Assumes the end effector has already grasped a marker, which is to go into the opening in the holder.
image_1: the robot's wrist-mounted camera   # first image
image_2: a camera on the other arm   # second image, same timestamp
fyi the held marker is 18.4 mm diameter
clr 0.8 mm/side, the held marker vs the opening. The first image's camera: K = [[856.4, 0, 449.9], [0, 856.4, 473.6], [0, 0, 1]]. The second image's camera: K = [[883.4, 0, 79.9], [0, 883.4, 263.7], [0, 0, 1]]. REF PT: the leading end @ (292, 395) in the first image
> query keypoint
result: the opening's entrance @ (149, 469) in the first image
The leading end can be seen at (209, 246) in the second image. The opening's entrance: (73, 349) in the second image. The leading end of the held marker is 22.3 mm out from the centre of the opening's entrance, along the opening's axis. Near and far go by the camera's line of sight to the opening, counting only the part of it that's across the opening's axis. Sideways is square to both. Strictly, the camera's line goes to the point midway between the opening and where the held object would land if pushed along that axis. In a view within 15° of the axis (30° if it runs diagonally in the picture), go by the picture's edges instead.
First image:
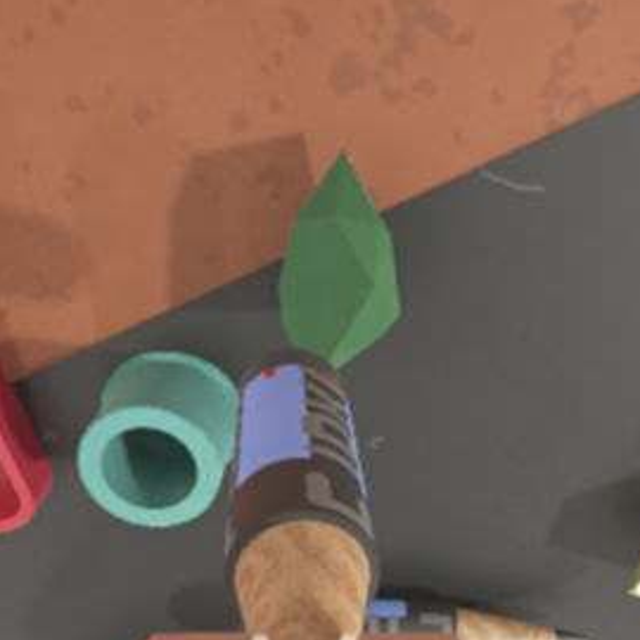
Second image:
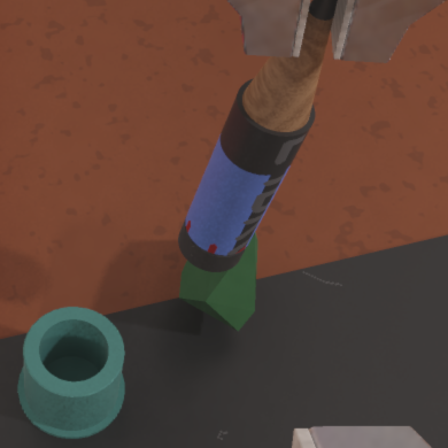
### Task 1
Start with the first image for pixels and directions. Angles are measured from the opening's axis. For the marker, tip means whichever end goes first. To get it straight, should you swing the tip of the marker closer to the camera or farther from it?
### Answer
closer
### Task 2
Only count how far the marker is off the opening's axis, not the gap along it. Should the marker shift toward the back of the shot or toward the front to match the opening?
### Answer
Toward the back
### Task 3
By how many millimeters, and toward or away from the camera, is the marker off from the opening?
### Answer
37.9 mm toward the camera.
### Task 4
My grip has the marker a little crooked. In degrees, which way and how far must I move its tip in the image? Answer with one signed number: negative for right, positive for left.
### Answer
-5°
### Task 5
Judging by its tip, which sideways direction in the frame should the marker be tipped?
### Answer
Right
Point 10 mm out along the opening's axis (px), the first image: (137, 493)
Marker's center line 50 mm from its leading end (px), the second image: (266, 125)
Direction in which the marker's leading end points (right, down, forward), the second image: [-0.15, 0.55, 0.82]
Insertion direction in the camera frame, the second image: [-0.04, 0.54, 0.84]
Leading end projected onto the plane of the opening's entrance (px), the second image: (197, 288)
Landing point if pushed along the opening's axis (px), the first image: (302, 349)
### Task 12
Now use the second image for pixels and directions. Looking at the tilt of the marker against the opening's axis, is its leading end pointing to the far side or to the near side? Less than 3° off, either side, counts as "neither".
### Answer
neither
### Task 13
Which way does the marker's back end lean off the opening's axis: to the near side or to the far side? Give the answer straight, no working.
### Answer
Far side
